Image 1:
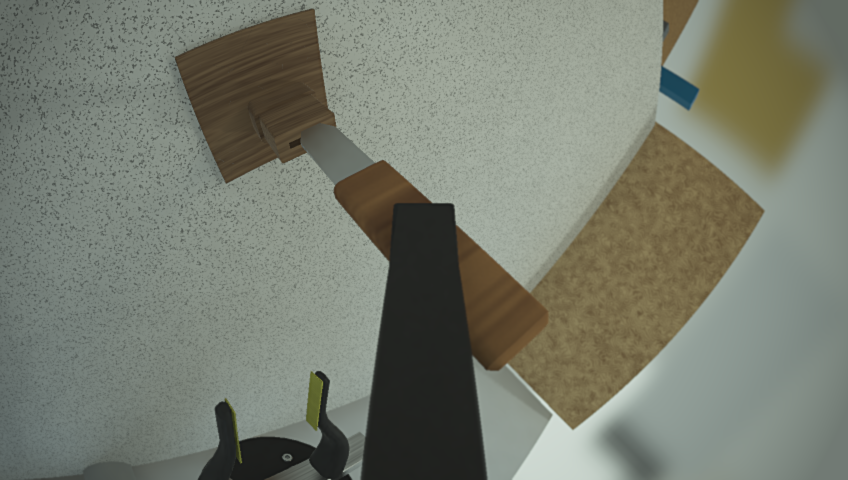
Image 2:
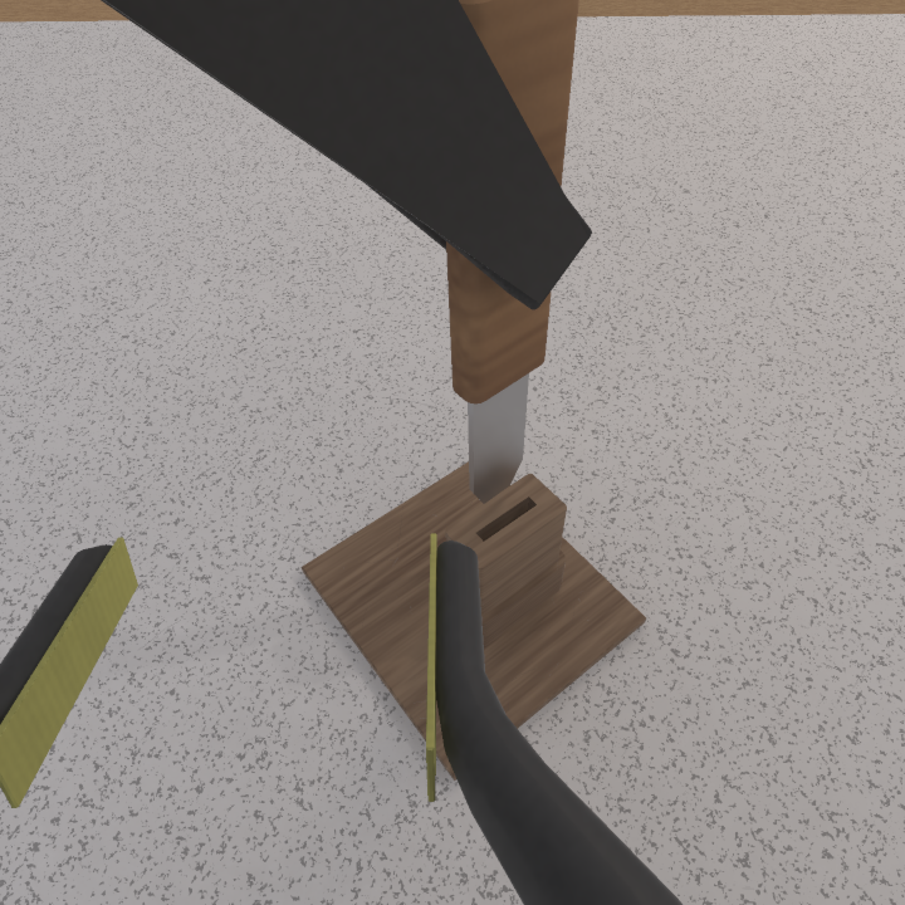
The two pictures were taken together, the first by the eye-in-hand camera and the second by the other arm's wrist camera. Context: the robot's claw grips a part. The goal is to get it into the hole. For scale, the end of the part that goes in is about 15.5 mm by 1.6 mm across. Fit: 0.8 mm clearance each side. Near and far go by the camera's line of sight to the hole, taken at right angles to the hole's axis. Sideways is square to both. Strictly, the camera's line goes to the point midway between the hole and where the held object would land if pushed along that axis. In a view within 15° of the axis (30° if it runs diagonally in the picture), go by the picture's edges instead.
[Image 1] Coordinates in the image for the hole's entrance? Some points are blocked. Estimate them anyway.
[307, 137]
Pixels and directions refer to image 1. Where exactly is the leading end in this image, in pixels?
[310, 128]
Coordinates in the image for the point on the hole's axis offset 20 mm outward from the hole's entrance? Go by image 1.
[327, 159]
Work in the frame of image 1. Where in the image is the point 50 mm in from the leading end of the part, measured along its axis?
[375, 194]
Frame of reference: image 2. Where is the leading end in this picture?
[496, 493]
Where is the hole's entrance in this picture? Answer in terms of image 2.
[506, 518]
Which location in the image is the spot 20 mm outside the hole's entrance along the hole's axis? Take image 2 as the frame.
[509, 468]
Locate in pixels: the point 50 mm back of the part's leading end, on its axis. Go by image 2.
[500, 341]
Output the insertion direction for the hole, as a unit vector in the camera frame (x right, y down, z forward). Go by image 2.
[0.03, 0.63, 0.78]
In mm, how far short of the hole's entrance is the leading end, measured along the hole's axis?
2.8 mm
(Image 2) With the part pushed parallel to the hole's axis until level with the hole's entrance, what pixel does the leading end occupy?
[495, 500]
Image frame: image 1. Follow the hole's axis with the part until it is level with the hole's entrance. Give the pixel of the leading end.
[308, 125]
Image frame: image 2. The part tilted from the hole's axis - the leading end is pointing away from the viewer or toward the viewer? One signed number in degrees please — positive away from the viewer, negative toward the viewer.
0.0
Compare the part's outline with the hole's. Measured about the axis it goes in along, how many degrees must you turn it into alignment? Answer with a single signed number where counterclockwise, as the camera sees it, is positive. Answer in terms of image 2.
-2.2 degrees
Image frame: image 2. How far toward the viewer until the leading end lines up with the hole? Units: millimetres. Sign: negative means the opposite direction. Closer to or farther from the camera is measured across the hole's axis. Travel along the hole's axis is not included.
+5.3
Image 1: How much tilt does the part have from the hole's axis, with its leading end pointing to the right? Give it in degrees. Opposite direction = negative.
0.0
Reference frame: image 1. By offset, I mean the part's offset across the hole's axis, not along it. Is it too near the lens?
Yes
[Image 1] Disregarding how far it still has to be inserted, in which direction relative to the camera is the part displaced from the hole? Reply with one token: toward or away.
toward
